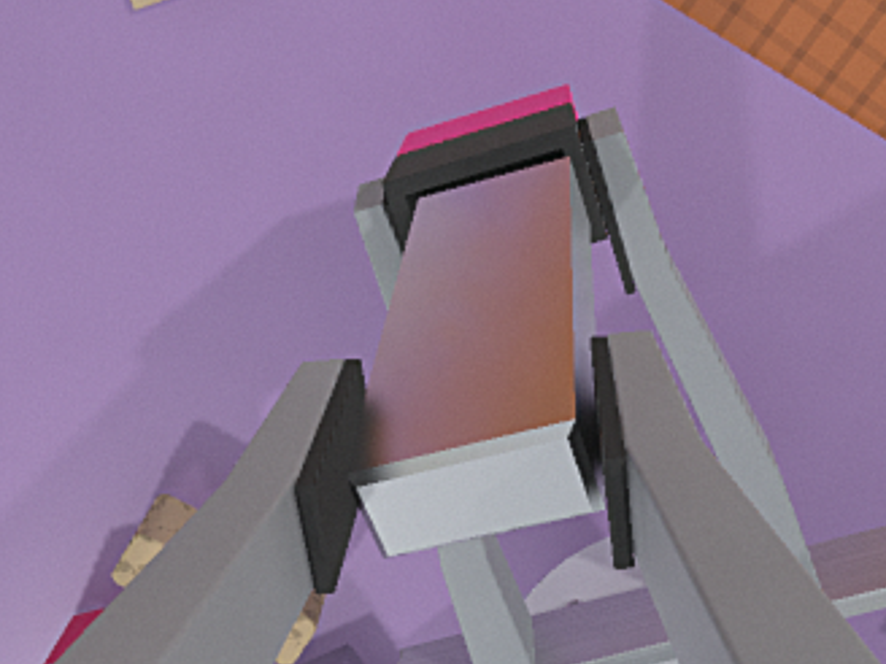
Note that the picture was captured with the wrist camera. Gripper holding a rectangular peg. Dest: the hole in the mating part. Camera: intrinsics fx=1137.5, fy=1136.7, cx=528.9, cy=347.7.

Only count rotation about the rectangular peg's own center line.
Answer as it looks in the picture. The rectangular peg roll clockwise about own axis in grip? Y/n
No

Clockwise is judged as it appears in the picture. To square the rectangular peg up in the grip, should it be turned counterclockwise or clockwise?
Clockwise

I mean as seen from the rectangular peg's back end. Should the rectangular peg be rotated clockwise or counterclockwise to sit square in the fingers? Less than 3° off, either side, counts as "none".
Clockwise
